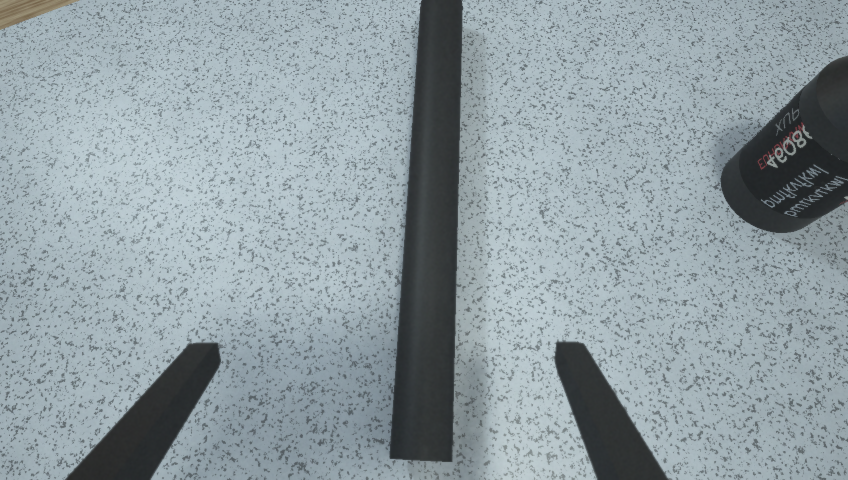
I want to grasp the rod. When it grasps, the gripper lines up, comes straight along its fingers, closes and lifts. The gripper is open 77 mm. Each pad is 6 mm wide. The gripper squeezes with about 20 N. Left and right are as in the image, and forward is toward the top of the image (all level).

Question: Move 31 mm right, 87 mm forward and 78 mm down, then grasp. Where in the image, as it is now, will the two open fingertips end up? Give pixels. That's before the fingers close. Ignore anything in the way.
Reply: [390, 185] and [565, 184]

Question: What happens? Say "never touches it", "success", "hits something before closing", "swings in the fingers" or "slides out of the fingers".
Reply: success
